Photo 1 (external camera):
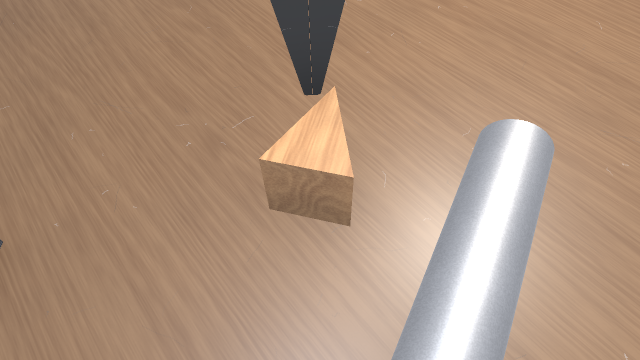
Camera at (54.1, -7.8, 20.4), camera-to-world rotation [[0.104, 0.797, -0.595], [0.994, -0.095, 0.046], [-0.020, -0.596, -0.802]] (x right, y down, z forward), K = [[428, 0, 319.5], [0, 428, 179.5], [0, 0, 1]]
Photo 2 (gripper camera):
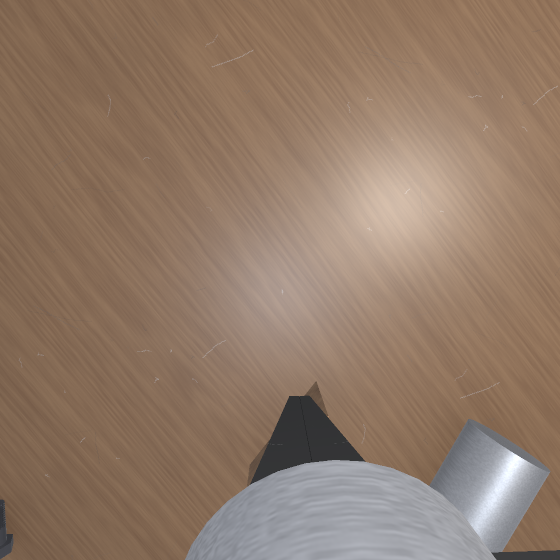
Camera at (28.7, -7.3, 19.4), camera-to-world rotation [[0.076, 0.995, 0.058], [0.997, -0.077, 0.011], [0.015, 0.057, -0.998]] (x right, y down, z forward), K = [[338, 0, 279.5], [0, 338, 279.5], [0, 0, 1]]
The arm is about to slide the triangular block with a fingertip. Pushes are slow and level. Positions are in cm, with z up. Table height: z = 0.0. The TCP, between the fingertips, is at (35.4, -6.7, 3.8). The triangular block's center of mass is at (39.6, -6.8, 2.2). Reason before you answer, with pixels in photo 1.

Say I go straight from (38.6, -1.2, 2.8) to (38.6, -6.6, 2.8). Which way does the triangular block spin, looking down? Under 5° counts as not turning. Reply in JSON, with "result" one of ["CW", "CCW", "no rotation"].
Center of mass: (317, 165)
Path: (416, 135) to (320, 144)
Looking along the push, its line passes 1.0 cm right of the center of mass.
Pushing on the right turns it counterclockwise.
Answer: {"result": "CCW"}
